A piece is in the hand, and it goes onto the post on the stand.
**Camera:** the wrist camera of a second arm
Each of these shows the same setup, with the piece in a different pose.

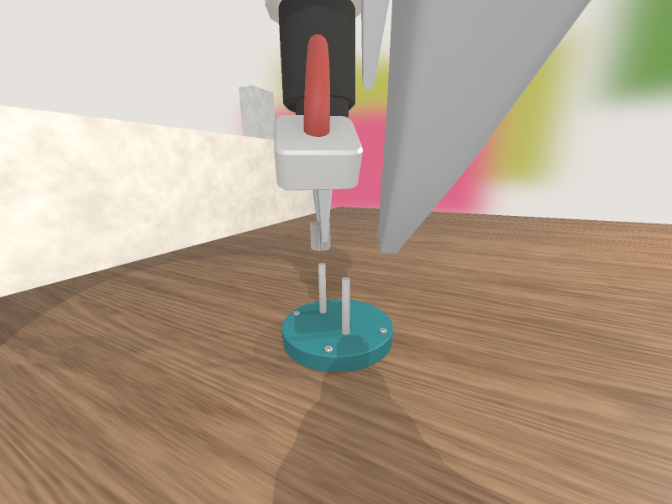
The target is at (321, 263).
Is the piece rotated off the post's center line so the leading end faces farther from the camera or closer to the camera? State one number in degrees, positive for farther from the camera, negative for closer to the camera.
3
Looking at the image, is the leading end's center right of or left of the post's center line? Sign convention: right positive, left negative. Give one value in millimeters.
-1
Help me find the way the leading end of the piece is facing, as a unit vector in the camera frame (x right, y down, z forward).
[0.00, 0.94, 0.33]

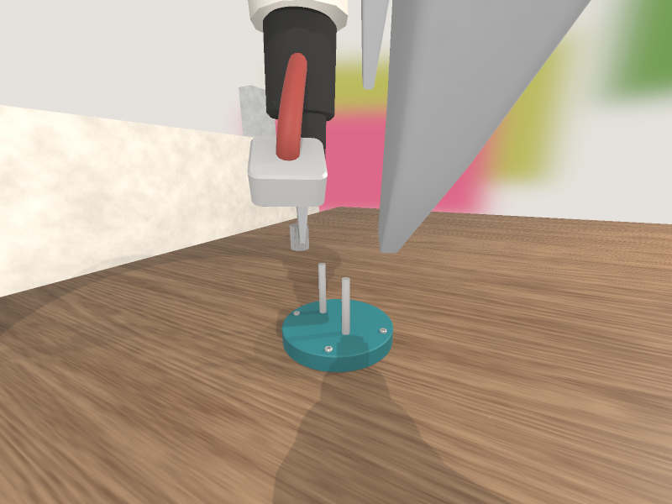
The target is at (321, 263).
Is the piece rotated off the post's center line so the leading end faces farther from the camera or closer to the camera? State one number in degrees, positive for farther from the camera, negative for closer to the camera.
3
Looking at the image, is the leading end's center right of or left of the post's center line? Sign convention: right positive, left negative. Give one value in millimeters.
-20
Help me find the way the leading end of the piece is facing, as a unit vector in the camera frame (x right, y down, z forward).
[0.01, 0.94, 0.33]

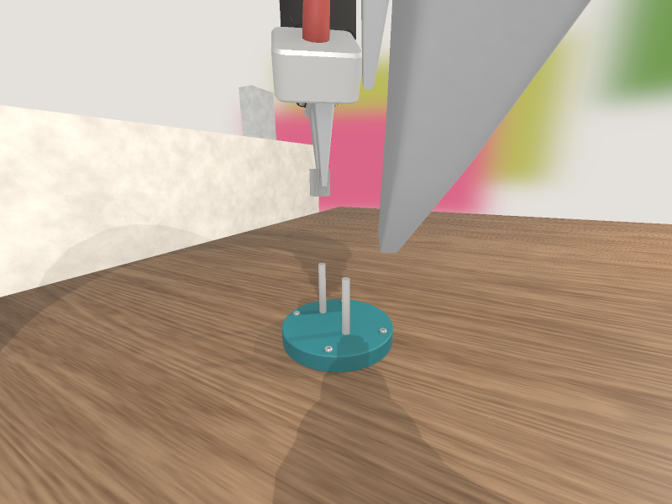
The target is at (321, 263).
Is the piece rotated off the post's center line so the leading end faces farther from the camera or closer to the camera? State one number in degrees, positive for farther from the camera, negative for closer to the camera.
0
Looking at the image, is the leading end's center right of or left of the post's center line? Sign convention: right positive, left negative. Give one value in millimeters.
0
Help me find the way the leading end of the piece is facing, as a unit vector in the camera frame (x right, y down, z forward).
[0.01, 0.96, 0.28]

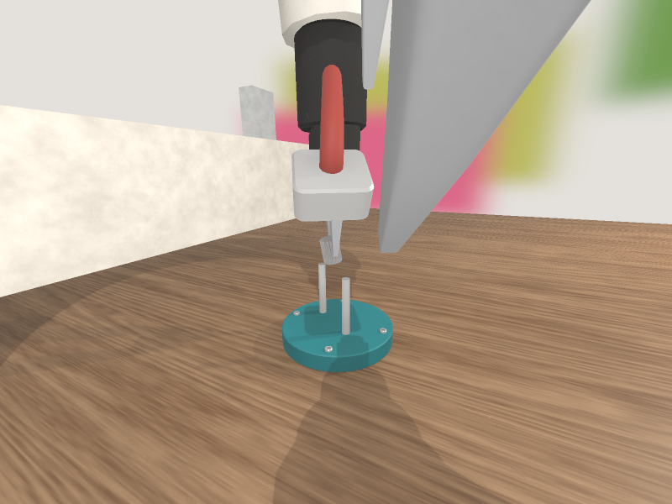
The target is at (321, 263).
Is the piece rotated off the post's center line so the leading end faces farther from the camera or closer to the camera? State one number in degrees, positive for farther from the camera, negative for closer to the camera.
5
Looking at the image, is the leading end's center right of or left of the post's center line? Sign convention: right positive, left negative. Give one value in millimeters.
11
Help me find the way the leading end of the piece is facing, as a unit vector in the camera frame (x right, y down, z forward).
[0.17, 0.92, 0.36]

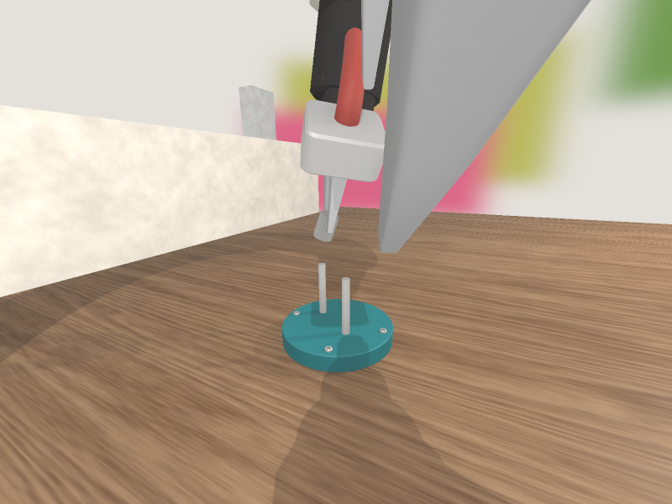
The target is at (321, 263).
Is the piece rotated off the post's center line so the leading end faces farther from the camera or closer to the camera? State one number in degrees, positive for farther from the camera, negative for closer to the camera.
11
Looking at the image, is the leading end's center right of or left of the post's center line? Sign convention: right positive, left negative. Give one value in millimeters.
1
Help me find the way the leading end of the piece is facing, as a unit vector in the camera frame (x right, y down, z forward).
[-0.30, 0.85, 0.42]

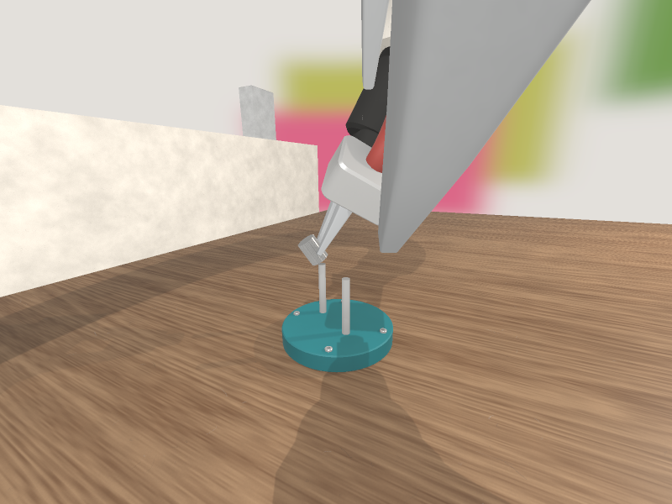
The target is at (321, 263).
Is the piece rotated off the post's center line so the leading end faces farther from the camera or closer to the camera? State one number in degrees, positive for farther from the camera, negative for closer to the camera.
5
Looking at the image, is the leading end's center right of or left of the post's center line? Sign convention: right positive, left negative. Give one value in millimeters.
-2
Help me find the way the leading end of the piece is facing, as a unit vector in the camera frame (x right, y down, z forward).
[0.54, 0.77, 0.34]

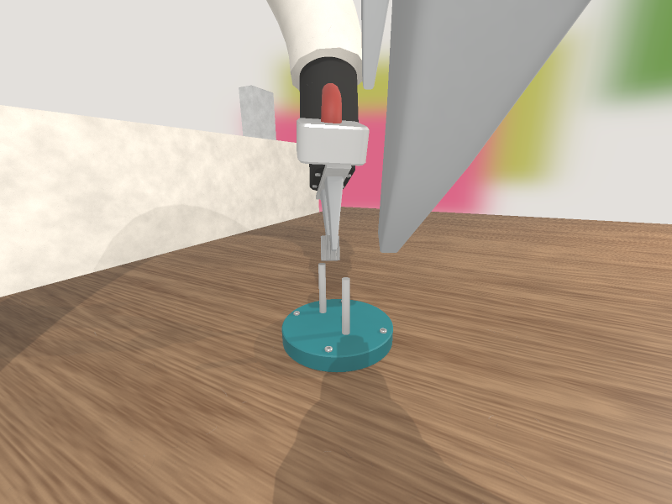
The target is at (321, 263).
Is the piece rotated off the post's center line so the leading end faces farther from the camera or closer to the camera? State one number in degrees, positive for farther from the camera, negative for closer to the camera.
-21
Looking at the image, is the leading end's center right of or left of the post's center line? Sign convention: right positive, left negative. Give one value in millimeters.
8
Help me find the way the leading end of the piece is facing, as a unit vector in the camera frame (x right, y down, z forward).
[0.02, 1.00, -0.08]

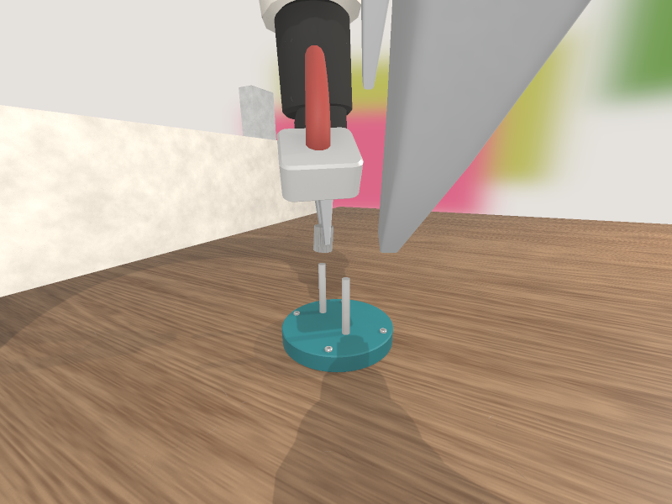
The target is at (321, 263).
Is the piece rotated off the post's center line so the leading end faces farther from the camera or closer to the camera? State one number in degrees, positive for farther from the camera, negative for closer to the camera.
1
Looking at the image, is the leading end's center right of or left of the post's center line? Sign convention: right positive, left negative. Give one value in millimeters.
1
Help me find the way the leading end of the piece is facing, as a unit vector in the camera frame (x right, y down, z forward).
[-0.06, 0.96, 0.28]
